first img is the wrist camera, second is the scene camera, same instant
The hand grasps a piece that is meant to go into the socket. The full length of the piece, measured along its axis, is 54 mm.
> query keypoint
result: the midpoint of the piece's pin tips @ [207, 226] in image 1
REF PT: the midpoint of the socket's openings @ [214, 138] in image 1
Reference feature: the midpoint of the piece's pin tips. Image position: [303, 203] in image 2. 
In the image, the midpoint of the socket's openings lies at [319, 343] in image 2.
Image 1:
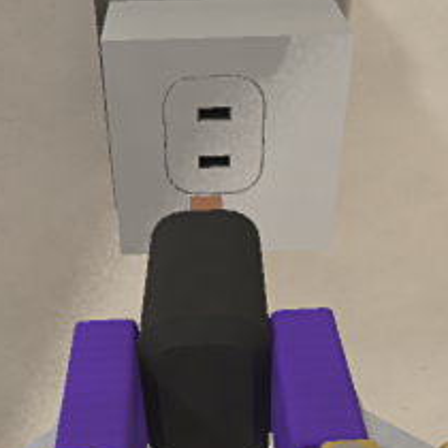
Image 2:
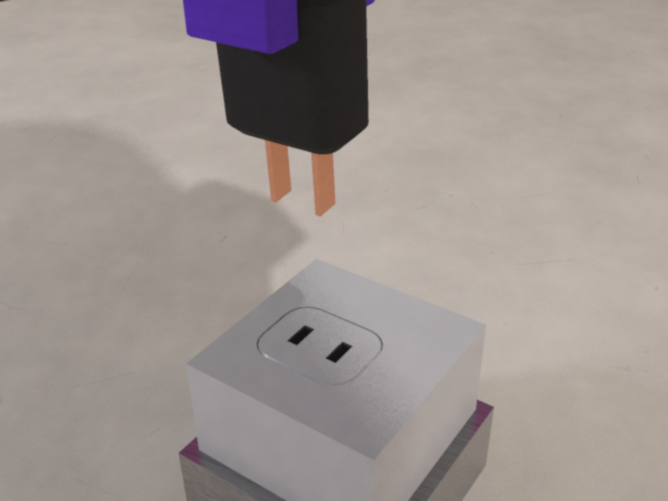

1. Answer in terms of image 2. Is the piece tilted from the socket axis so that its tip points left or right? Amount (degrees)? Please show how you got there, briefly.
Tip at [303, 203]
30 mm back along its center line: [293, 85]
If it were straight, that would be at [298, 83]
The difference has a component of 4.9 px left
At about 4.65 px/mm, that's 4.9 / 4.65 = 1.1 mm
Its rear end leans asin(1.1 / 30) = 2° that way, so its tip points right
Final answer: Right, 2°
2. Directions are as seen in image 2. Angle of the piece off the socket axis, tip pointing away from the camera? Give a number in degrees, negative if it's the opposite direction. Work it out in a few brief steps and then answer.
If it were straight, the piece would be seen about 60° from end-on
It's seen about 58° from end-on
Its rear end leans 60 - 58 = 2° closer to the camera, so its tip points farther from the camera
Final answer: 2
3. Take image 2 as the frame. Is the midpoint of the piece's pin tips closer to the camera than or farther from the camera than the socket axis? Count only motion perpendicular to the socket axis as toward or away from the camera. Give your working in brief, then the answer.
Image 2: tip at [303, 203], socket at [319, 343]
Image 1: tip at [207, 226], socket at [214, 138]
Let g be the gap along the axis, d the offset away from image 2's camera, and s the offset to the right in image 2
s ≈ -3.1 mm
In image 2 it looks 33.0 mm out along the axis: 0.76 g + 0.65 d + 0.01 s = 33.0
In image 1 it looks -3.2 mm across the axis (right is positive): 0.85 d + 0.52 s = -3.2
Solving: g = 45.1 mm, d = -1.9 mm
Final answer: Closer
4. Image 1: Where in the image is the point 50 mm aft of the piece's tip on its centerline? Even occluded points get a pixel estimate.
[206, 394]
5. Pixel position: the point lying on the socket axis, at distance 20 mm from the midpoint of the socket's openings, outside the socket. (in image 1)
[218, 175]
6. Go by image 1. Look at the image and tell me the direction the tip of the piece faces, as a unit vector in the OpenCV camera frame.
[0.02, -0.63, 0.78]
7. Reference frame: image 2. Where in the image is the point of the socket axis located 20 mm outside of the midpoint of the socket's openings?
[318, 283]
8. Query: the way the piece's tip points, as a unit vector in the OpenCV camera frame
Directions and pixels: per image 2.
[0.04, 0.82, 0.58]
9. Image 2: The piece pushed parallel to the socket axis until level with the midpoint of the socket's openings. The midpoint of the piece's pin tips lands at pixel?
[308, 348]
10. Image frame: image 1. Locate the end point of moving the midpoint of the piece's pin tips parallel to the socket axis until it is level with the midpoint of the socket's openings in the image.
[201, 133]
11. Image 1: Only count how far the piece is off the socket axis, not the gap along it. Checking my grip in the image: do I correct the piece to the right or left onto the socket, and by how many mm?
Right, 3.2 mm
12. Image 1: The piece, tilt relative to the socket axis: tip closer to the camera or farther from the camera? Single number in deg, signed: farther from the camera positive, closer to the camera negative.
1
